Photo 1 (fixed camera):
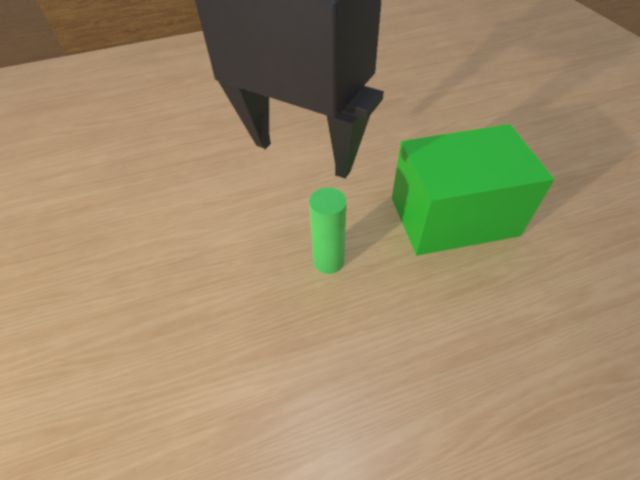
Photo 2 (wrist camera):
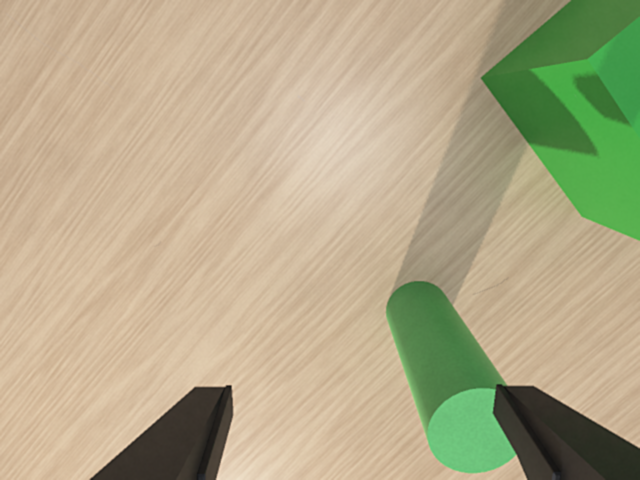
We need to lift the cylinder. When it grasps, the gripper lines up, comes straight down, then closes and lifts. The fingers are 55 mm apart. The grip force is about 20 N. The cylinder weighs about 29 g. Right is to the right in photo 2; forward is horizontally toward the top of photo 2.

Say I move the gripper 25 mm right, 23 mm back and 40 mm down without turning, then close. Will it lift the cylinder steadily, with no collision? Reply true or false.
true
